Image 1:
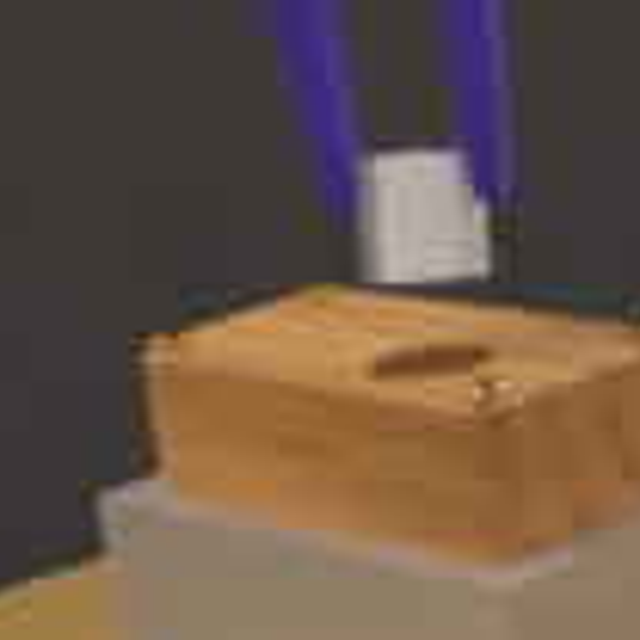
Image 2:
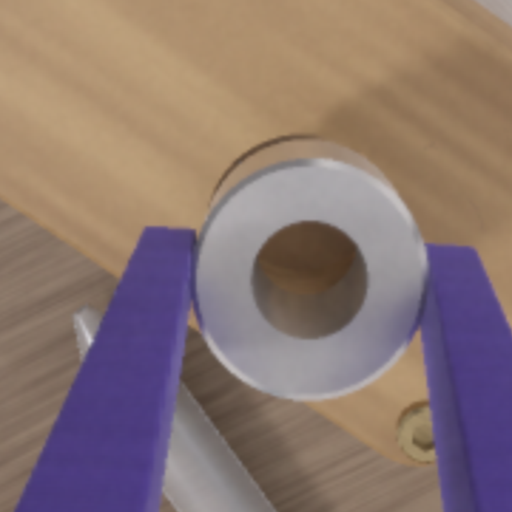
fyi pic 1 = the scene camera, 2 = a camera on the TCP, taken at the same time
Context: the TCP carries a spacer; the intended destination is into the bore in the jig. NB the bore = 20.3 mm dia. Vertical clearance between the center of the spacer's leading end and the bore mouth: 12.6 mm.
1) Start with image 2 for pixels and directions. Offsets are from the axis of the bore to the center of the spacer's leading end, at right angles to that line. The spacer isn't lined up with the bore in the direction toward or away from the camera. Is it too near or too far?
Too near
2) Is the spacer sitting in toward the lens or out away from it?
in
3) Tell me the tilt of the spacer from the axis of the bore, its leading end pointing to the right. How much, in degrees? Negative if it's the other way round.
-1
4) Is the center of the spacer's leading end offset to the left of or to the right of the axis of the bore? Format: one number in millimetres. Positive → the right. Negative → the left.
0.4
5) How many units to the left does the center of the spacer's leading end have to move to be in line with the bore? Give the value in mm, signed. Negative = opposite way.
0.4
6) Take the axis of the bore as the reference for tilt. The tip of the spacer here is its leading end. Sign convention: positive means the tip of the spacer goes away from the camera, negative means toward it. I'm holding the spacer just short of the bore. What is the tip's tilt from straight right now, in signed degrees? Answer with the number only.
12
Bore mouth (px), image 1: (431, 361)
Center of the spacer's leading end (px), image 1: (426, 278)
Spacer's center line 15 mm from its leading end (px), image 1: (418, 183)
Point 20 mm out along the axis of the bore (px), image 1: (414, 237)
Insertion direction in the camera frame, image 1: [0.14, 0.96, 0.23]
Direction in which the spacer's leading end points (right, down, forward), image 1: [0.08, 1.00, 0.04]
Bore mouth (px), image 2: (302, 226)
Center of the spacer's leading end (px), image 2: (306, 243)
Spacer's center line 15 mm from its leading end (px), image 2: (308, 269)
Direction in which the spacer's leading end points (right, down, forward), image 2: [-0.04, 0.09, 1.00]
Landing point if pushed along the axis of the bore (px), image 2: (305, 201)
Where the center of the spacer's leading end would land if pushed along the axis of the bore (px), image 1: (436, 356)
